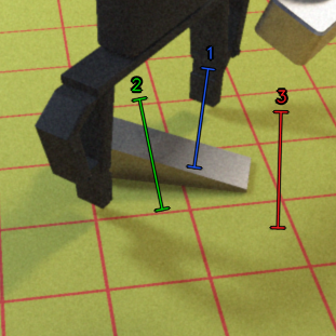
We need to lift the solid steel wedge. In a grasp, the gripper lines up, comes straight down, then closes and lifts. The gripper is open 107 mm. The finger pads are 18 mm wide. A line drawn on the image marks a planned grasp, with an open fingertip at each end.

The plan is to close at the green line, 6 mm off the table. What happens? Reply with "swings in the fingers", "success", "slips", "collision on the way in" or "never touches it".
success
